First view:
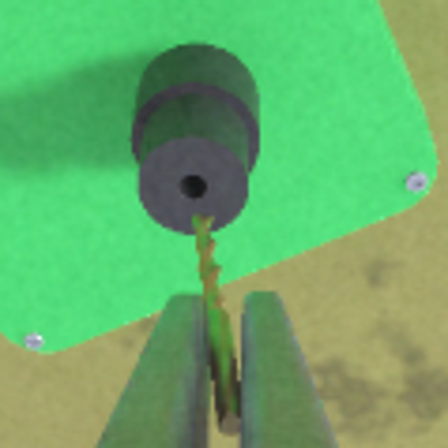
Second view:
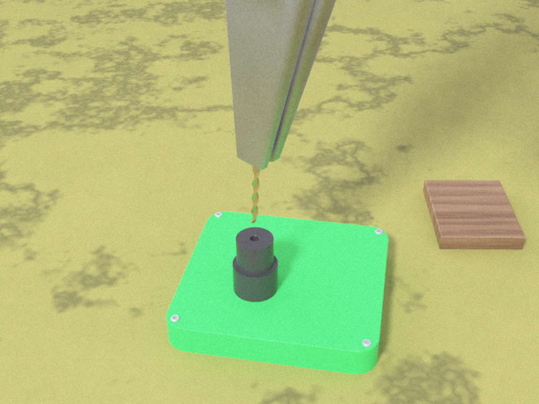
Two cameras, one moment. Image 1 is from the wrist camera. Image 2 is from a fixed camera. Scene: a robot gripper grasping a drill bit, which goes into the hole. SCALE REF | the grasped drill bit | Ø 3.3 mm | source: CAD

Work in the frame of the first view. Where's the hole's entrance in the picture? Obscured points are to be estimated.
[193, 187]
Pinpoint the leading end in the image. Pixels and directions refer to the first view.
[203, 218]
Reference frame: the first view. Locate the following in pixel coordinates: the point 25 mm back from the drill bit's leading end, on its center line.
[214, 296]
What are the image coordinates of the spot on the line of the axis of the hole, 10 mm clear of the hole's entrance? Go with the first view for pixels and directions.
[191, 220]
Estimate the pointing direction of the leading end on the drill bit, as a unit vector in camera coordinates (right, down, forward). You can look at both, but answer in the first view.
[-0.09, -0.56, 0.82]
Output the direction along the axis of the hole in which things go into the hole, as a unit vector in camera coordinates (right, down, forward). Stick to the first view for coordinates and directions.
[0.00, -0.66, 0.75]
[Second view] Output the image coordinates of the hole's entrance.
[254, 238]
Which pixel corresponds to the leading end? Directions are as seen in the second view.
[254, 221]
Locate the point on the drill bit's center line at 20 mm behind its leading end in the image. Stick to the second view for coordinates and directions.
[255, 188]
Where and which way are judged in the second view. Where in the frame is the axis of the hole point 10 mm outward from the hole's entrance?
[254, 221]
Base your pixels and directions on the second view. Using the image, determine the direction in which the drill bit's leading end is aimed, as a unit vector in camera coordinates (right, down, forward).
[-0.04, 0.74, 0.67]
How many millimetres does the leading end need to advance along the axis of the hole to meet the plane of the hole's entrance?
11.5 mm
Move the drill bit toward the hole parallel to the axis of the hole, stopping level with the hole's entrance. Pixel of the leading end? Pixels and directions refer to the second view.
[254, 241]
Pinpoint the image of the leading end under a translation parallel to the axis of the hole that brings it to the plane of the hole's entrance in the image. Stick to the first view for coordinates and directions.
[204, 180]
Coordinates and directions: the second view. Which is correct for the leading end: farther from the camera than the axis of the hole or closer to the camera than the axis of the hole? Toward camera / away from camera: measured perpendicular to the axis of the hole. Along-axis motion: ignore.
closer
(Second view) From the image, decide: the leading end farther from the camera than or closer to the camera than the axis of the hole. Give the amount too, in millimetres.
2.3 mm closer
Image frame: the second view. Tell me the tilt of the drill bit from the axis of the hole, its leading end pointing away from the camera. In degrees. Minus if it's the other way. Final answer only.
8
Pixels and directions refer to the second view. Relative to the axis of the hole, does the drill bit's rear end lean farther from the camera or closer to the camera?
closer
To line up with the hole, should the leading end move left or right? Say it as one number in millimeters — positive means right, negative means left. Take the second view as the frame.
0.2
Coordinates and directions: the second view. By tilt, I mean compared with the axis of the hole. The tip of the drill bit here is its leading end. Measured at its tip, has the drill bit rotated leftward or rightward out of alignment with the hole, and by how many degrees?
Leftward, 2°
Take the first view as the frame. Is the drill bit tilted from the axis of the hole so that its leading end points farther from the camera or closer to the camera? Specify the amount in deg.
7° farther
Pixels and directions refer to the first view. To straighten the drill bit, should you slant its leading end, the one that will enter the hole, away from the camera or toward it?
toward
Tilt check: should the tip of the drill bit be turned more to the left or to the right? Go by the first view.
right
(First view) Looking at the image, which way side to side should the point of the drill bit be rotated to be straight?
Right
